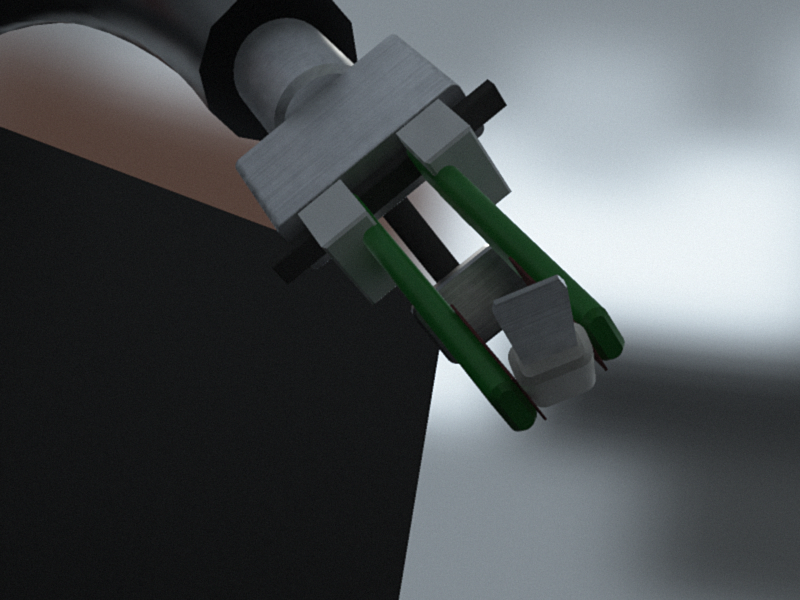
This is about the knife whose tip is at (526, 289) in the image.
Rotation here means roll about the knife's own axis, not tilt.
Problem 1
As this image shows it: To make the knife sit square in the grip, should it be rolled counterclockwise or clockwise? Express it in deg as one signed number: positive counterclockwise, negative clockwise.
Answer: 17

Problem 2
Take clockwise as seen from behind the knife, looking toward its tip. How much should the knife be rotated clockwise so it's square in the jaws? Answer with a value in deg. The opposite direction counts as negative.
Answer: 17

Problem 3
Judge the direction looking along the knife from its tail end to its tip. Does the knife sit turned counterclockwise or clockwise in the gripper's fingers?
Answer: counterclockwise

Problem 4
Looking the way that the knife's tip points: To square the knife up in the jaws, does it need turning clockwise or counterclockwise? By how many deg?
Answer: 17° clockwise
